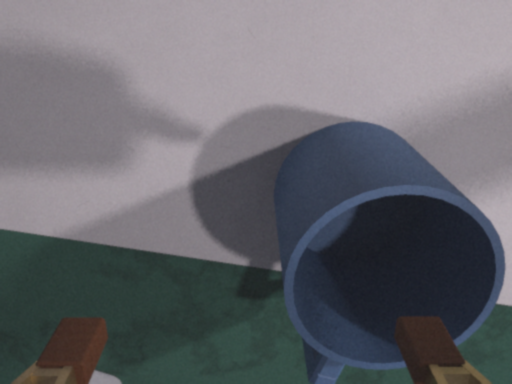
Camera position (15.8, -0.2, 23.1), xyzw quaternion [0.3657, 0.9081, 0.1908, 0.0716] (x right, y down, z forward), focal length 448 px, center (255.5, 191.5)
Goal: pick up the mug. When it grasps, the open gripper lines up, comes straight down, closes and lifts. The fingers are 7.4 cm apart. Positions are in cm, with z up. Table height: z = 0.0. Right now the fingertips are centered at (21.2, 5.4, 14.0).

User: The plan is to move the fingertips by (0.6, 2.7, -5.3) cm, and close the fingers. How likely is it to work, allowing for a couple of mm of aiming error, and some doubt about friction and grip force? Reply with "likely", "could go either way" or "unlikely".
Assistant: could go either way

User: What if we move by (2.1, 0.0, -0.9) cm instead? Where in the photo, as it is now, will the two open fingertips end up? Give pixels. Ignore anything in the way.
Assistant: (70, 346) and (326, 345)

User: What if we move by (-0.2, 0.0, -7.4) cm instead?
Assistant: (164, 201) and (345, 201)
